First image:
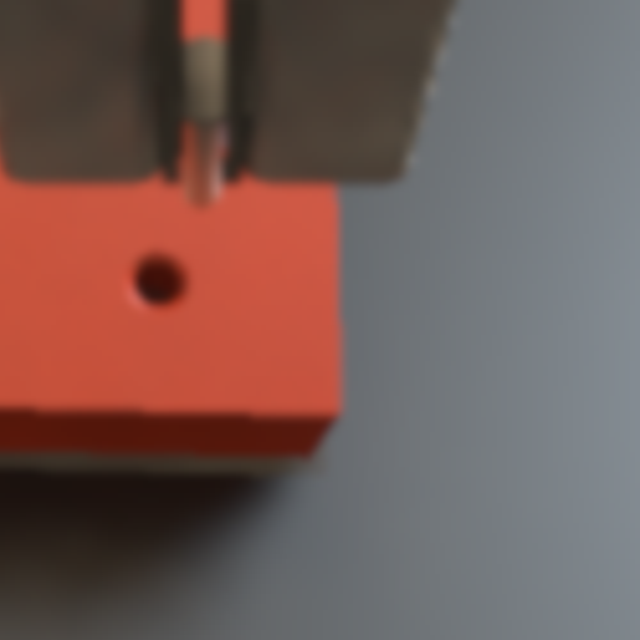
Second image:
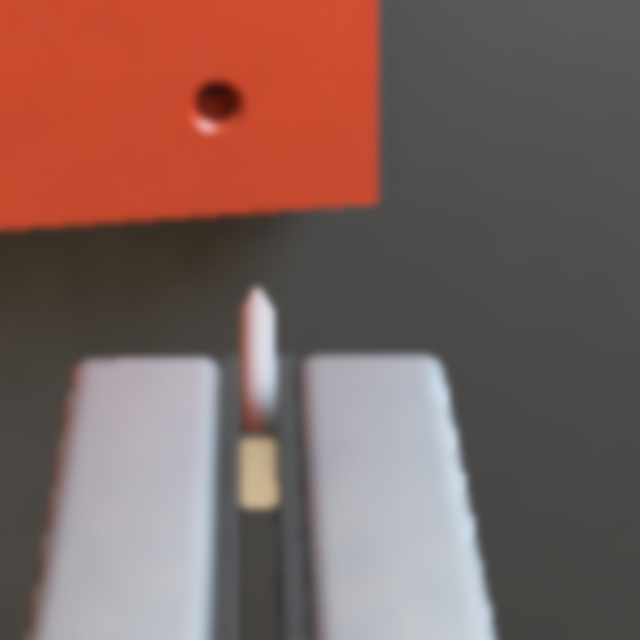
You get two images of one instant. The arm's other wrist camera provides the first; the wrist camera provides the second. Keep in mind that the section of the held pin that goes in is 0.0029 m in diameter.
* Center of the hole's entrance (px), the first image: [158, 281]
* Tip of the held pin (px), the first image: [201, 209]
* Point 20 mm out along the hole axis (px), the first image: [176, 211]
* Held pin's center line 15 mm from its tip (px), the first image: [202, 142]
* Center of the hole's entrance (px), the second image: [217, 105]
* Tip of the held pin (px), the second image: [256, 289]
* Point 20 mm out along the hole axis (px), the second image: [233, 186]
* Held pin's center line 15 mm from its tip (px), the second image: [257, 383]
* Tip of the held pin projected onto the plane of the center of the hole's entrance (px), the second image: [227, 142]
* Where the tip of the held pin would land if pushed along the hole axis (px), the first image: [167, 324]
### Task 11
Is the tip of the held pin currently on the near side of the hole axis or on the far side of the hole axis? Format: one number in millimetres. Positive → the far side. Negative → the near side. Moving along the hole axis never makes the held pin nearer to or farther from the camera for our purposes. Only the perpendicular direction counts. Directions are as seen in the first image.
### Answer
-4.0
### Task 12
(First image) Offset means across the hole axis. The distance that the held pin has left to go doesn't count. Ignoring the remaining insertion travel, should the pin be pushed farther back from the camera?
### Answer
Yes.
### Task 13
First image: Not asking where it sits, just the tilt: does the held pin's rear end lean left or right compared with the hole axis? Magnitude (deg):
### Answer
Left, 5.2°
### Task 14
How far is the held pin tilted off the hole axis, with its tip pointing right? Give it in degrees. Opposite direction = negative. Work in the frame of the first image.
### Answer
5.2
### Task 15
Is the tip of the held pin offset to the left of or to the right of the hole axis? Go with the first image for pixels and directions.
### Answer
Right
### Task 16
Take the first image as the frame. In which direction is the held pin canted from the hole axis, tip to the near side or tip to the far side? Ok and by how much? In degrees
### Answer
Far side, 2.2°
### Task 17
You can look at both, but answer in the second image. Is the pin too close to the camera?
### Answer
No.
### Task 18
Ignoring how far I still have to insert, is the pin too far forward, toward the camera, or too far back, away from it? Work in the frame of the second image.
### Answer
It's too far back.
